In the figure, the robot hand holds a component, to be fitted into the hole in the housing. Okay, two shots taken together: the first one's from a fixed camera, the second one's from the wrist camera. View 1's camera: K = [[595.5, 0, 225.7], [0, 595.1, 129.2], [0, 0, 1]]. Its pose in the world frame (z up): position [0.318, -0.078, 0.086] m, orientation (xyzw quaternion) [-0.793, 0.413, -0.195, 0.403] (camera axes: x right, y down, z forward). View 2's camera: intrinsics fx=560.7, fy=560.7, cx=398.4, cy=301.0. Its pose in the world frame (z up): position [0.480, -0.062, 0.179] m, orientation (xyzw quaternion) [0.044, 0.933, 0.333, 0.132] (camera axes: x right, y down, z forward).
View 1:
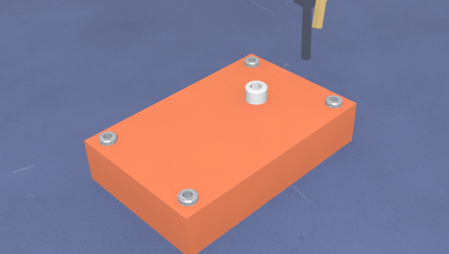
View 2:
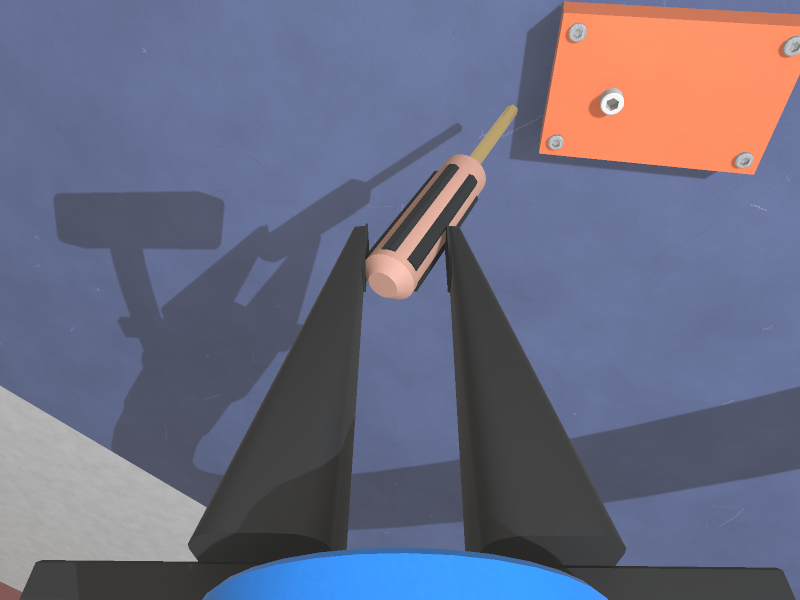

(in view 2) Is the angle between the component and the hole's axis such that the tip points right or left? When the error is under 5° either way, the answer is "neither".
right
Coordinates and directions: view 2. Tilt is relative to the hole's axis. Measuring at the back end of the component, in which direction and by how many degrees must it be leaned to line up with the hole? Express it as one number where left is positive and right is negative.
-14.0°
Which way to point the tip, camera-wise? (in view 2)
Away from the camera.
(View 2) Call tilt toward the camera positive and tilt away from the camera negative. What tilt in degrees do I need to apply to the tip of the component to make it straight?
-1.7°
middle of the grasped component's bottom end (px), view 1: (316, 27)
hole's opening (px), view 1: (256, 86)
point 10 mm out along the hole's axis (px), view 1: (256, 60)
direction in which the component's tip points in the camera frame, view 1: [-0.09, 0.91, 0.41]
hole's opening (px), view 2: (612, 104)
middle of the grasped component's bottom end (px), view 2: (512, 109)
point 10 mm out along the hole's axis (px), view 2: (614, 115)
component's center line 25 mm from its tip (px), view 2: (488, 142)
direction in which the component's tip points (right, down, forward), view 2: [0.44, -0.64, 0.64]
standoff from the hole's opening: 9 mm
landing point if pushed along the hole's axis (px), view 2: (514, 100)
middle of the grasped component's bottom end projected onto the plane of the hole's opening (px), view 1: (315, 49)
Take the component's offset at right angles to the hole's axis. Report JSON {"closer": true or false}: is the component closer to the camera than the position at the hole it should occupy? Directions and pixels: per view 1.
{"closer": false}
